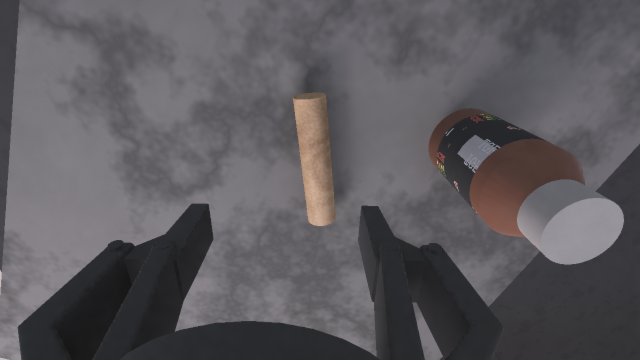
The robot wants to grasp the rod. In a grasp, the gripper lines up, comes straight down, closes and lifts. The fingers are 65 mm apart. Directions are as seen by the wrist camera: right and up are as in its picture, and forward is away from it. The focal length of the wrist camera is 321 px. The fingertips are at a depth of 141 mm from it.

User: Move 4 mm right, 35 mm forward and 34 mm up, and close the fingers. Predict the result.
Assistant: The fingers miss it, and close on air.

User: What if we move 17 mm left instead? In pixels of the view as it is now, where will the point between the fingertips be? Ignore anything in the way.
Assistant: [247, 223]

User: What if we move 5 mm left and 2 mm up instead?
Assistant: [274, 217]

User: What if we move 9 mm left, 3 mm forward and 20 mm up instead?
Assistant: [267, 177]
